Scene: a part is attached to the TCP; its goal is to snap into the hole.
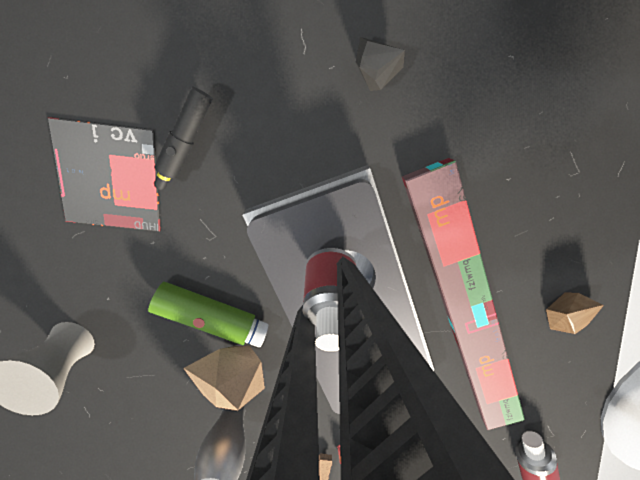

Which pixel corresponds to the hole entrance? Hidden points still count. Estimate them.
x=344, y=278

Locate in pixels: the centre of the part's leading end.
x=331, y=262

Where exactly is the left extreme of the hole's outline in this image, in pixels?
x=313, y=281

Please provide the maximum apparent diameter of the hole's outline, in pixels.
62

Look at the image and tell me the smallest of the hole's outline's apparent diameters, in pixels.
54

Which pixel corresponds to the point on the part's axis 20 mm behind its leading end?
x=331, y=298

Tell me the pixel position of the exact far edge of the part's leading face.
x=333, y=276

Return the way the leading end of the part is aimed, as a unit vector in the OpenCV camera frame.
[0.03, -0.67, 0.74]

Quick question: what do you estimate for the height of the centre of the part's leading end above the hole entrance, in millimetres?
4.9

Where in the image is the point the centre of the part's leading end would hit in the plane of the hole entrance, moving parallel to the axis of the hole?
x=330, y=258

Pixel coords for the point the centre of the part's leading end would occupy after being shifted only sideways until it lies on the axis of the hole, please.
x=345, y=284

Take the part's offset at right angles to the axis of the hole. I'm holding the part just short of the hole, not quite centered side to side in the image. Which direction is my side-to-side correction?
Rightward.

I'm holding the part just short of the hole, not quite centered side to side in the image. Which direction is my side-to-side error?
Leftward.

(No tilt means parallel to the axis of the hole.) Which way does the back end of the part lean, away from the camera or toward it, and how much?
Away from the camera, 20 degrees.

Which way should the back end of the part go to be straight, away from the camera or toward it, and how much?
Toward the camera, 20 degrees.

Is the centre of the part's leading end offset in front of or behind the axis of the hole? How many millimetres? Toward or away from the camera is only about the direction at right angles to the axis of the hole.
11.6 mm in front

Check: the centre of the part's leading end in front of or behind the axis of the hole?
in front

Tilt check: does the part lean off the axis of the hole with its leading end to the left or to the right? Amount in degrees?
4 degrees right

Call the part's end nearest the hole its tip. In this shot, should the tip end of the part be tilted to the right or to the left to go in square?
It should be tilted to the left.
